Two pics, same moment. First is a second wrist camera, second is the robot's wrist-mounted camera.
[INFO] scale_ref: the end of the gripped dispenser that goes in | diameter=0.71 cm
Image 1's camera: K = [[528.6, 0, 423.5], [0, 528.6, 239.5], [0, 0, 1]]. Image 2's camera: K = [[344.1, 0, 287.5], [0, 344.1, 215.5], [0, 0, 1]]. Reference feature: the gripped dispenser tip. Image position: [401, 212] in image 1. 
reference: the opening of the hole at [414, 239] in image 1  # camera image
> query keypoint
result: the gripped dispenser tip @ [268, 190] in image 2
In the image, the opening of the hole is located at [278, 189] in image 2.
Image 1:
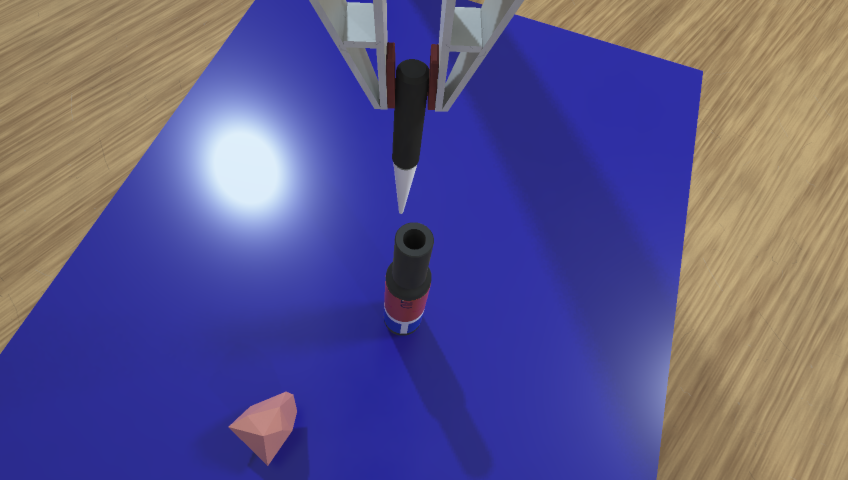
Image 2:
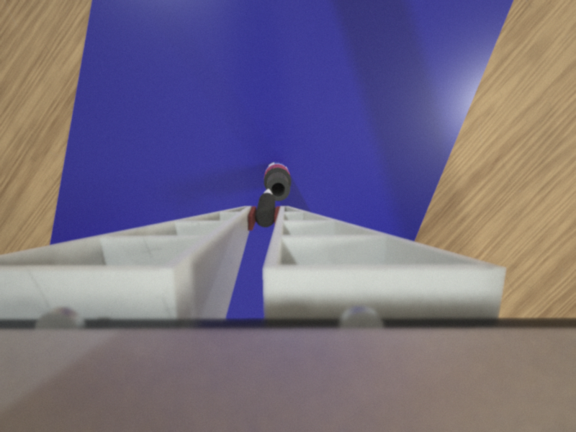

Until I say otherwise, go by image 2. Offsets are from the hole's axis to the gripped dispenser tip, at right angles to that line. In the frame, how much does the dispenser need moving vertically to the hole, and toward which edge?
2.1 mm, toward the bottom edge

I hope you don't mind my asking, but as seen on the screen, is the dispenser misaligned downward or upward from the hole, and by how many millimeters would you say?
Upward, 2.1 mm

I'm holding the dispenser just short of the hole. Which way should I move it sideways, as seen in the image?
Right.

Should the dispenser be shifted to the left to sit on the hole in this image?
No
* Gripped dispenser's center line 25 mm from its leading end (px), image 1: [404, 170]
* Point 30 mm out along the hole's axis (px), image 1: [421, 196]
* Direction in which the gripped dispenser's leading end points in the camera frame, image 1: [-0.08, 0.44, 0.89]
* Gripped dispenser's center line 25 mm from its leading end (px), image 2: [267, 198]
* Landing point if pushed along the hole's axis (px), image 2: [268, 186]
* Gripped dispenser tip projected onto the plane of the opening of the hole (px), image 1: [399, 233]

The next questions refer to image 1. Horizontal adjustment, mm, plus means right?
5.8 mm

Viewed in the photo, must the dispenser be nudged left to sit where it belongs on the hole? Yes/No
No
